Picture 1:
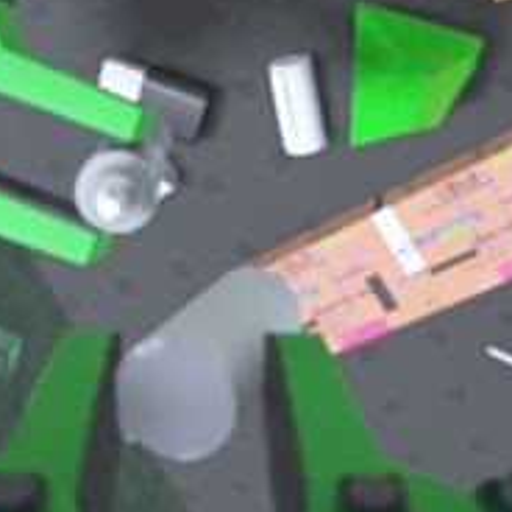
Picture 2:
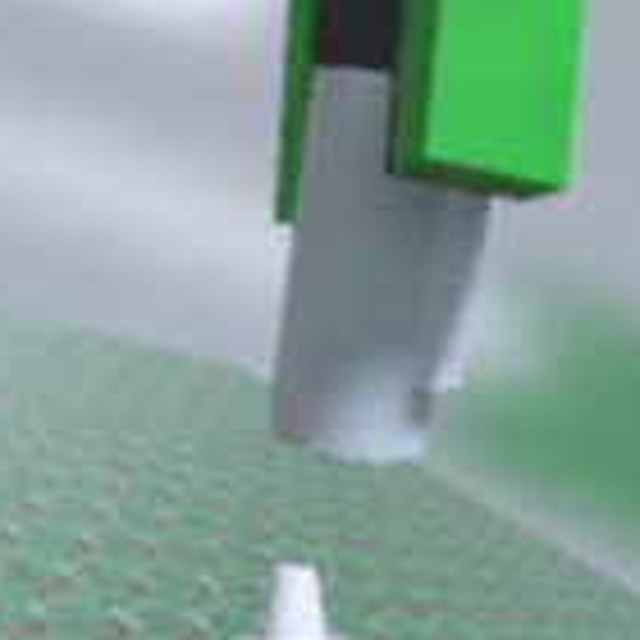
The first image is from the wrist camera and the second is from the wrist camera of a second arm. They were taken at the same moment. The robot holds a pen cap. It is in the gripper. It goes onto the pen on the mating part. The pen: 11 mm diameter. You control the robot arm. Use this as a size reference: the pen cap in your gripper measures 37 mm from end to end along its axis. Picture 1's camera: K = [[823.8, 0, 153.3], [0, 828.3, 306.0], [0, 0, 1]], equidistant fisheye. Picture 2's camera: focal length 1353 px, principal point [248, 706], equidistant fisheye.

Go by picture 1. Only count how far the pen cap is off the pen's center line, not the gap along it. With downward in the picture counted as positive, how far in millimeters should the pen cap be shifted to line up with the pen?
-15 mm

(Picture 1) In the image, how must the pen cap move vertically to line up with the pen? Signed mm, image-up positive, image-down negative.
+15 mm

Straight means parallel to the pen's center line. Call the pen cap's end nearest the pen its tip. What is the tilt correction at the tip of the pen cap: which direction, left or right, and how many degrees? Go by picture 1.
Left, 20.0°
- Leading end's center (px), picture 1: [254, 314]
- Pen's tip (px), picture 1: [108, 208]
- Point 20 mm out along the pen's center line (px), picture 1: [95, 236]
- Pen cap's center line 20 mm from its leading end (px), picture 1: [216, 355]
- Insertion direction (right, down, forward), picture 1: [0.05, -0.32, 0.95]
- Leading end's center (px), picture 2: [346, 436]
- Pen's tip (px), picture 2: [294, 569]
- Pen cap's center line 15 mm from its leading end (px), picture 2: [367, 294]
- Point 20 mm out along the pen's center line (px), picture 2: [300, 324]
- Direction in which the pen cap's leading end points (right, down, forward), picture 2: [-0.12, 0.87, 0.48]
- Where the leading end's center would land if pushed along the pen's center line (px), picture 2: [342, 551]
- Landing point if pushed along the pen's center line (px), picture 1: [250, 292]

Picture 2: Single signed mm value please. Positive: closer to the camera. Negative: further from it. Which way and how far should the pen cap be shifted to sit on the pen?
29
